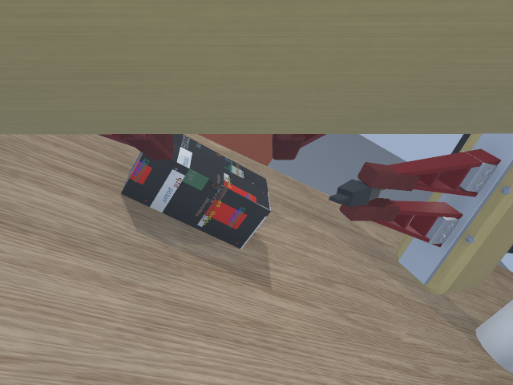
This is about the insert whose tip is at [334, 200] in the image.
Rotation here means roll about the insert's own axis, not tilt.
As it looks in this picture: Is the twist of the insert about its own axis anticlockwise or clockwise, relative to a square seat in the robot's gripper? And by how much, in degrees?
Anticlockwise, 14°
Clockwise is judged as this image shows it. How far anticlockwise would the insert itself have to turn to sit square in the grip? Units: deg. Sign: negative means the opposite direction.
-14
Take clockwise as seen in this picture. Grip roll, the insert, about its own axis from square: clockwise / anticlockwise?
Anticlockwise
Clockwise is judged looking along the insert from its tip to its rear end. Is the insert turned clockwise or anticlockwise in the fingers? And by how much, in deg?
Anticlockwise, 14°
